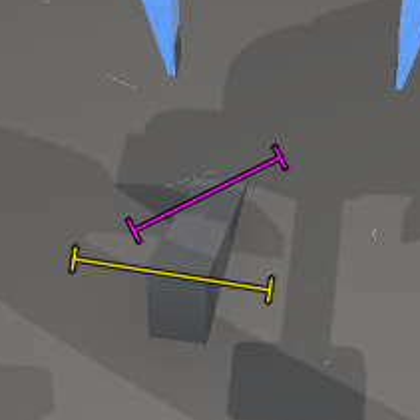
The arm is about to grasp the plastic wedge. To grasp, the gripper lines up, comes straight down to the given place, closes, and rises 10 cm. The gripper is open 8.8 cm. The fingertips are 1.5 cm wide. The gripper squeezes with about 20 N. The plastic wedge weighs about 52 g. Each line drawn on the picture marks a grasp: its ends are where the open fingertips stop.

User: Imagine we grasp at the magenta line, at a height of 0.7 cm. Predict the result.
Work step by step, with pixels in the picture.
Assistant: Open fingertips: (133, 230) and (280, 157)
Way in: clear.
The fingers overlap it by 0.8 cm from their tips.
They meet a corner or a slope.
That's too steep for friction to hold.
Answer: It slips out of the fingers as they lift.
